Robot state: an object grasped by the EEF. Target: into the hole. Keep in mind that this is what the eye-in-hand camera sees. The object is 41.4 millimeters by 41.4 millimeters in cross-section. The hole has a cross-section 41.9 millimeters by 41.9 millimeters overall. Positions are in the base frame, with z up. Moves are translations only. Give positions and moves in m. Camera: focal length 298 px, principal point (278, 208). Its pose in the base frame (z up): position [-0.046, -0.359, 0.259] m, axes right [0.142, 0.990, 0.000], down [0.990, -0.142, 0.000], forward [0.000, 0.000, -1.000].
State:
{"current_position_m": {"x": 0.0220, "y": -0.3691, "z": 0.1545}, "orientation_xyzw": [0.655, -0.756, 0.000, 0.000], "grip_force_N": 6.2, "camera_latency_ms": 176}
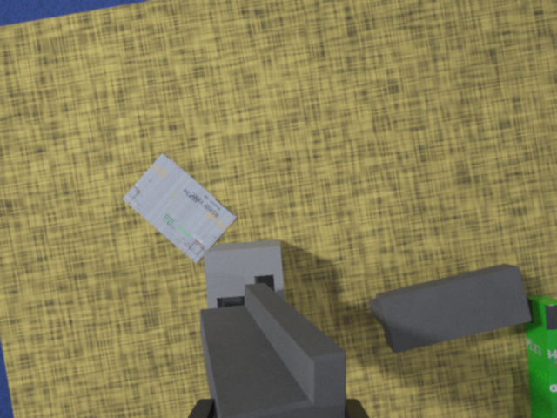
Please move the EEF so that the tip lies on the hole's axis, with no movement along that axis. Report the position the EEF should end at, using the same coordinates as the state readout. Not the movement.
{"x": 0.0225, "y": -0.3624, "z": 0.1545}
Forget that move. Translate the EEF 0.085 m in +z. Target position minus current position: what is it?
{"x": 0.0000, "y": 0.0000, "z": 0.0850}
